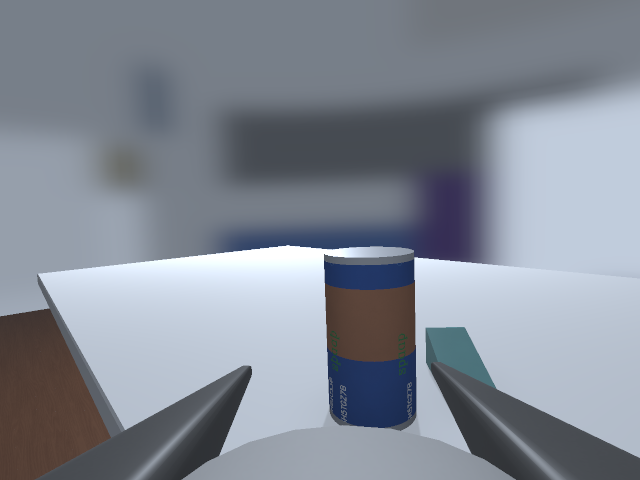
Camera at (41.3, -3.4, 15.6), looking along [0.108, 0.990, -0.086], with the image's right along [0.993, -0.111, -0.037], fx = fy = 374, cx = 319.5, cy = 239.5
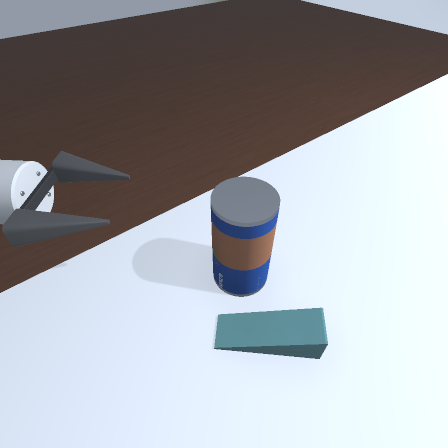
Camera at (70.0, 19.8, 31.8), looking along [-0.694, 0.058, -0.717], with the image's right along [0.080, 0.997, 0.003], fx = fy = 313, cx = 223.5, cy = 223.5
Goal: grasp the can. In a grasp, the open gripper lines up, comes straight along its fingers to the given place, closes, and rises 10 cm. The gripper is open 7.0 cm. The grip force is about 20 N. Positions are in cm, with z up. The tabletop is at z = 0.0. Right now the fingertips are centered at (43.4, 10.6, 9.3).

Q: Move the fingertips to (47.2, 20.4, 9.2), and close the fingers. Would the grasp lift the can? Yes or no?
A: No
